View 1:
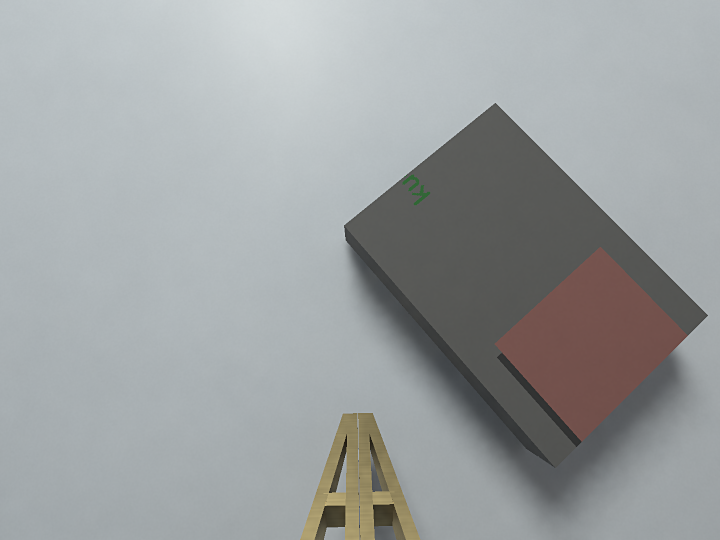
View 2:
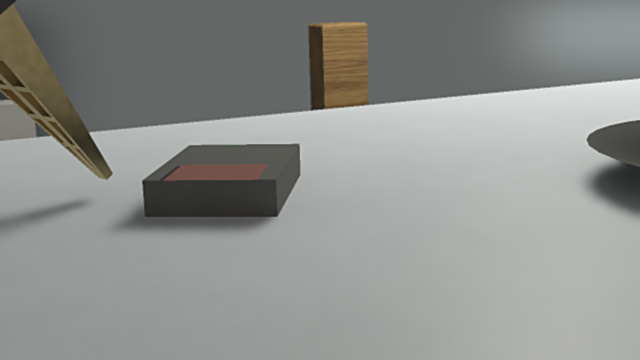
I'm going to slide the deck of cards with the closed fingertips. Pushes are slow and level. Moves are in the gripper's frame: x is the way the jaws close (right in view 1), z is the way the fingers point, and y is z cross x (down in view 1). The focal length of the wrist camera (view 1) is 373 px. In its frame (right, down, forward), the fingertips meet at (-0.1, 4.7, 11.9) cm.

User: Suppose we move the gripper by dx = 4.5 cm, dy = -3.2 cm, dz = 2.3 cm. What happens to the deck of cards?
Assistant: It slides along with almost no turn.

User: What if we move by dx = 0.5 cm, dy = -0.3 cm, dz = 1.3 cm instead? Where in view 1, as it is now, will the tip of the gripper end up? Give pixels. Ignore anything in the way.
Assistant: (371, 381)

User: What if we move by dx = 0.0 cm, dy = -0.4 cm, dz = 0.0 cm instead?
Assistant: (357, 409)

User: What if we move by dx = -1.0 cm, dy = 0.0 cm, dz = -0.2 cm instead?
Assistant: (326, 424)
